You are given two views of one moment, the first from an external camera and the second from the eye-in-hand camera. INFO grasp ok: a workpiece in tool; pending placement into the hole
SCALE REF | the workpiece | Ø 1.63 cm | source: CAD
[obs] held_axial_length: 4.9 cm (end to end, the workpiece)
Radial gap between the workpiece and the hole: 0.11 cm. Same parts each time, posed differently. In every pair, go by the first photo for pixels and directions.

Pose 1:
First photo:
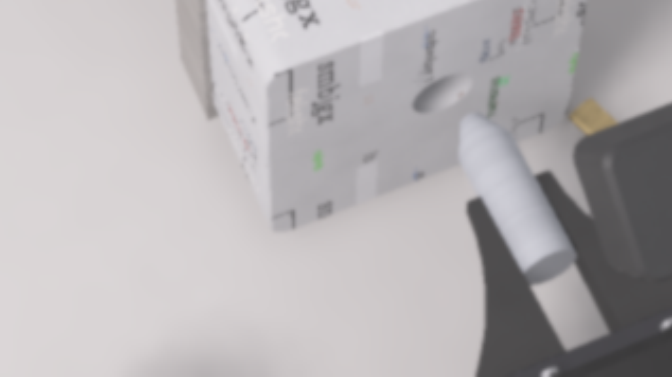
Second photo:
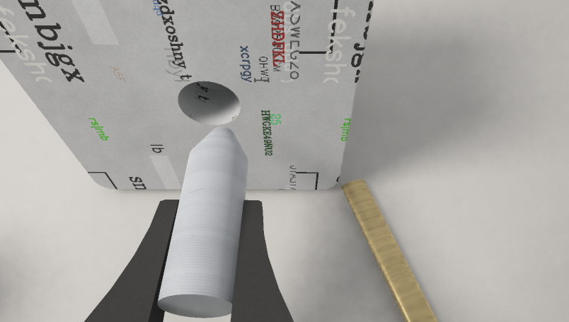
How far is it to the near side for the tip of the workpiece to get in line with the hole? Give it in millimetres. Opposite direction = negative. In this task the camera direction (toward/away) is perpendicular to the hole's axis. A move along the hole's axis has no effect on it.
4.1
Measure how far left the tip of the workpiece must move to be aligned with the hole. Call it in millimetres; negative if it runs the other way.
3.6
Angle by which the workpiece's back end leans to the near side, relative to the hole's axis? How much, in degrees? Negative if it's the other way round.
2
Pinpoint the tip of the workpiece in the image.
x=470, y=119
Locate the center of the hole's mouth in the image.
x=442, y=93

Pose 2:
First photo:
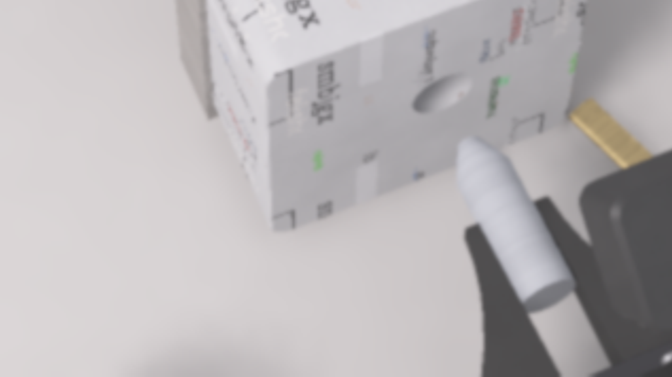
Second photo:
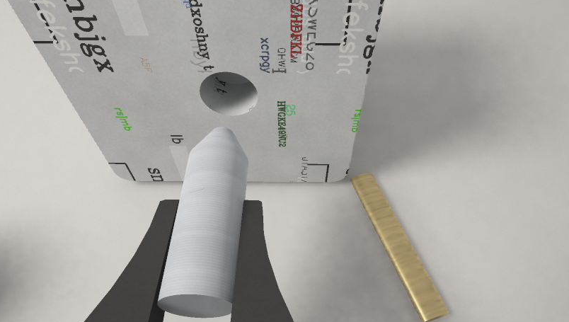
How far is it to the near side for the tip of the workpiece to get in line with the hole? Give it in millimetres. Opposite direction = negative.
0.0
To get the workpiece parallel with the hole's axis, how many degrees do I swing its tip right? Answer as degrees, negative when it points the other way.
0
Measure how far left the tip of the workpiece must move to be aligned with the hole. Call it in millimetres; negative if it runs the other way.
0.0
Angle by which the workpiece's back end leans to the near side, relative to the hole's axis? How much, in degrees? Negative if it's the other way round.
0
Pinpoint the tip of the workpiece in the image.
x=468, y=143
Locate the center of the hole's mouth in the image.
x=442, y=93

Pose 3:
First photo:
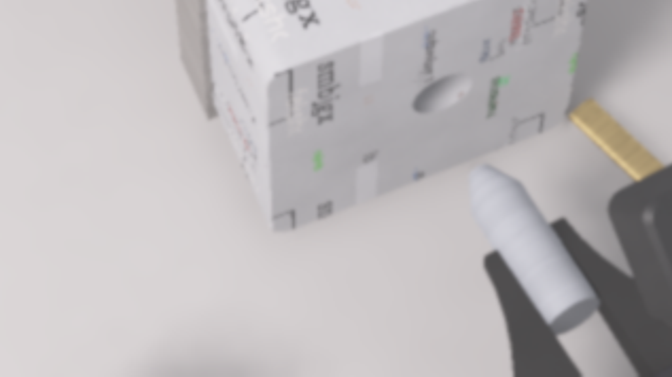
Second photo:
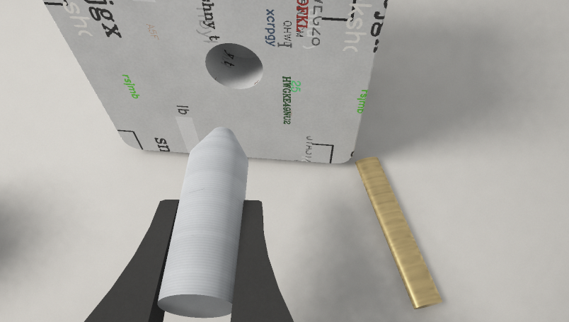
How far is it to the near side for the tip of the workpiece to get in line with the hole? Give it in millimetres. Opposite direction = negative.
4.6
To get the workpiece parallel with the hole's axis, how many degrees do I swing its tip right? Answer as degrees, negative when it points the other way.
5
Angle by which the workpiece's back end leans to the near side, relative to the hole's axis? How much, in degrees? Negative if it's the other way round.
1
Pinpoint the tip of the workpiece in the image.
x=479, y=171
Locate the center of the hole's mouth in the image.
x=442, y=93

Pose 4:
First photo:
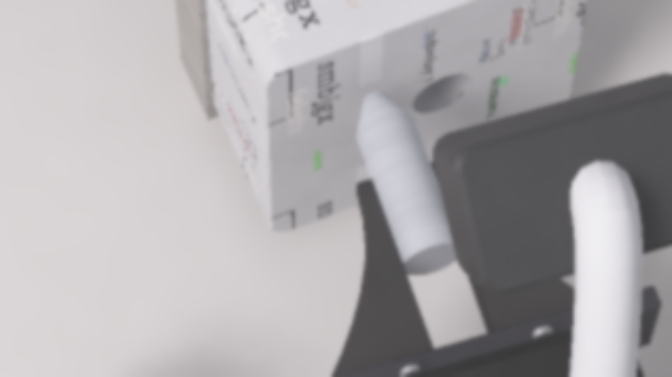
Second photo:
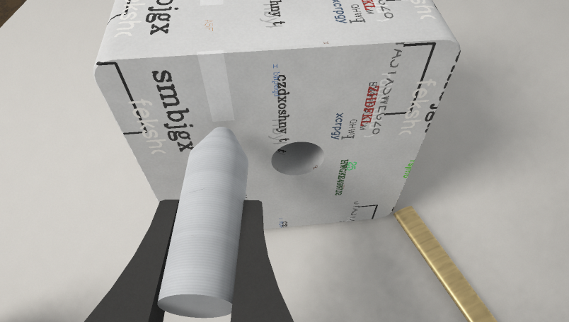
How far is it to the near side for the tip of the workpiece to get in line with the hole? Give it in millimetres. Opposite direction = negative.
-24.8
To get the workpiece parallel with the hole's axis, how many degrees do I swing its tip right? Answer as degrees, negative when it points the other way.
-6
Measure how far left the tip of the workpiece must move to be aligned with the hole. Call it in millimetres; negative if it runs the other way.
-17.1
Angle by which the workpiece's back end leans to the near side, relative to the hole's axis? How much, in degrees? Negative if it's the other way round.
2
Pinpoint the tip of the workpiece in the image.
x=374, y=98
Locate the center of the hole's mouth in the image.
x=442, y=93
